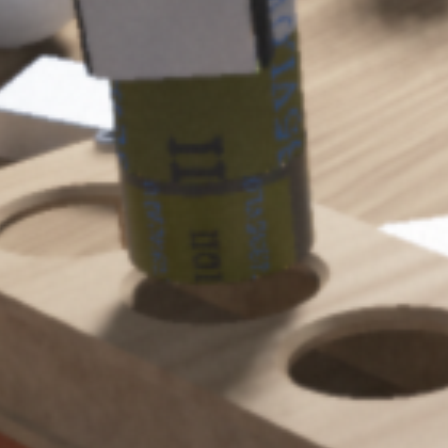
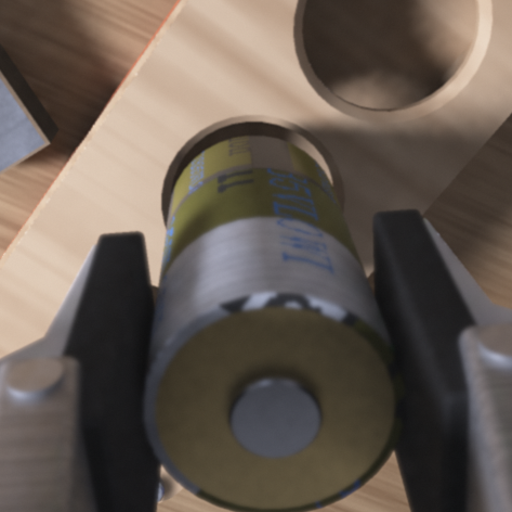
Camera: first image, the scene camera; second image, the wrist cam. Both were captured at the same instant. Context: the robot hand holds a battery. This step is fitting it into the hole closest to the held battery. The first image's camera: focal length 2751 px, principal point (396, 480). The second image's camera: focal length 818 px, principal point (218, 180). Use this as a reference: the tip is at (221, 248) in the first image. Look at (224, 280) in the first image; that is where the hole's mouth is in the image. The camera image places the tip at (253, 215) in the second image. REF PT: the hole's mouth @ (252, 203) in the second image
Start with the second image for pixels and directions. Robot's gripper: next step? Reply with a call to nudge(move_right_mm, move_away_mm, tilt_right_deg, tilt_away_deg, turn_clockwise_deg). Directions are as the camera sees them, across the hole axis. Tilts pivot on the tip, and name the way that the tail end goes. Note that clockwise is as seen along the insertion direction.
nudge(0.1, 0.0, 0, 0, 0)
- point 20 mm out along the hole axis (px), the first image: (211, 145)
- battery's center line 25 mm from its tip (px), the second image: (261, 291)
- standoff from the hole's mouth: 5 mm
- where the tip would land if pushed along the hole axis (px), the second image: (252, 203)
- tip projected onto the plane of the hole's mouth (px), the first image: (224, 280)

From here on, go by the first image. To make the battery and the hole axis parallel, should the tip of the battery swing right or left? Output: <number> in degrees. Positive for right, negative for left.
0
